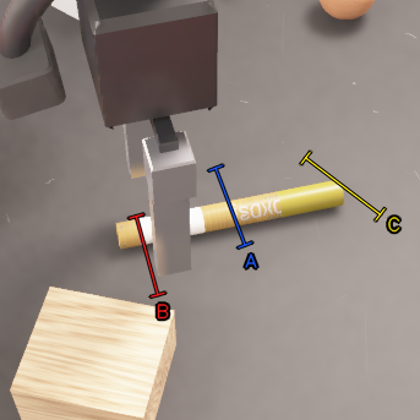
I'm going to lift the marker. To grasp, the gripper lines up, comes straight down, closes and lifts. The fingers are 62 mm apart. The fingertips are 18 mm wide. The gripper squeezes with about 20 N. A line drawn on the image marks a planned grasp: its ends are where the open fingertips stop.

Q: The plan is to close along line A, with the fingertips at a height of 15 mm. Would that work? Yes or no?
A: No
